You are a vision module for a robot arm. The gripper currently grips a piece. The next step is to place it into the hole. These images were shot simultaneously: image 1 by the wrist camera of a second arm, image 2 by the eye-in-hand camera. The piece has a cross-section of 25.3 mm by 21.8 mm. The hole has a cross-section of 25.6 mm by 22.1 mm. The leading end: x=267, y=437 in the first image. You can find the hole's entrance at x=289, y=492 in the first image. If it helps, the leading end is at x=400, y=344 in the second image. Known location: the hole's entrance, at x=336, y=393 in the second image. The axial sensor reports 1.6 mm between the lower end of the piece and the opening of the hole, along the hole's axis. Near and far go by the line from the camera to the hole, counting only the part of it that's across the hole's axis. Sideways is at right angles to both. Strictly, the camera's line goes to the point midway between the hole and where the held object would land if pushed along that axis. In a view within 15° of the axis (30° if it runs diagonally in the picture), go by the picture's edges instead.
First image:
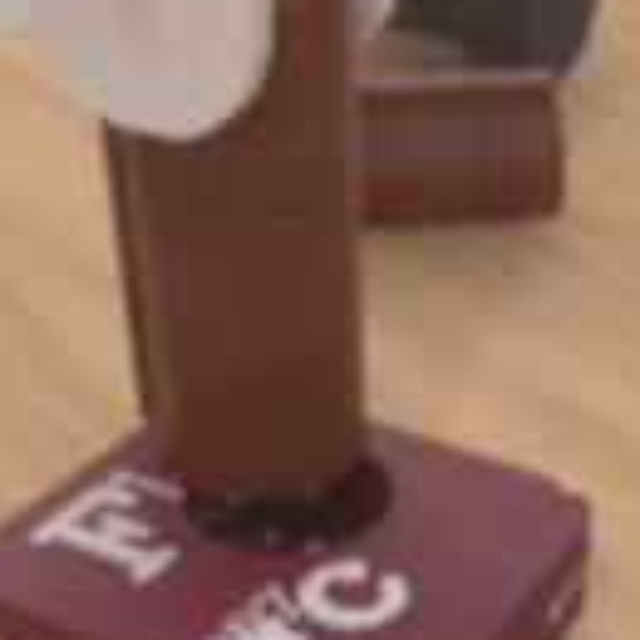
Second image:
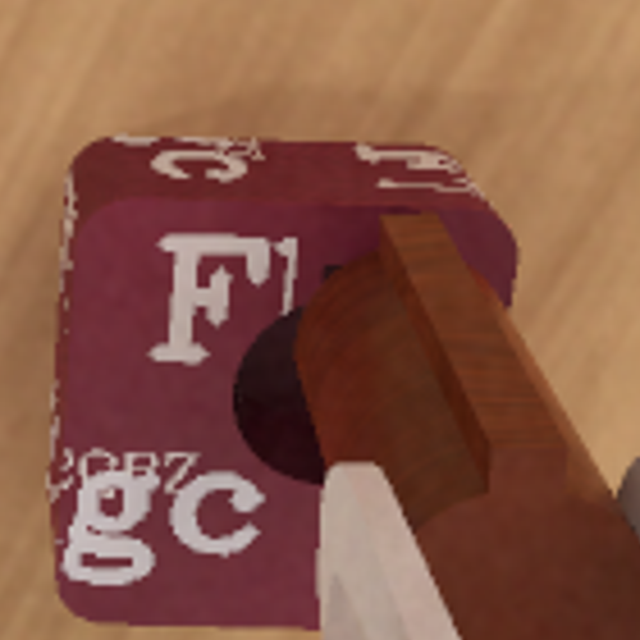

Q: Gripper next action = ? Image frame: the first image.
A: Roll the piece 4° clockwise, as seen from its tail end. Shift the piece 2.0 mm right and 8.4 mm closer to the camera. Then push it straight in.
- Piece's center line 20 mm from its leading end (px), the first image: x=254, y=274
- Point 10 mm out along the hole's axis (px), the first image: x=286, y=410
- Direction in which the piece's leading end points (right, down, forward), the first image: [-0.04, 0.82, 0.57]
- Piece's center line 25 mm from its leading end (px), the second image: x=448, y=456
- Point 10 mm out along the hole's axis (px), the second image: x=355, y=436
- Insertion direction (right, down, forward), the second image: [0.00, -0.40, 0.92]
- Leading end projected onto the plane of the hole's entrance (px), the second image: x=397, y=337
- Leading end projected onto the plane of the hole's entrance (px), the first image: x=268, y=449
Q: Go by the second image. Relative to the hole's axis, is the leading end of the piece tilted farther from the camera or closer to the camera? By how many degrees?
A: 1° farther
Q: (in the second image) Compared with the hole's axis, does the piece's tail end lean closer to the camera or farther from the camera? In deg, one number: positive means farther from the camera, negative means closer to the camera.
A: -1
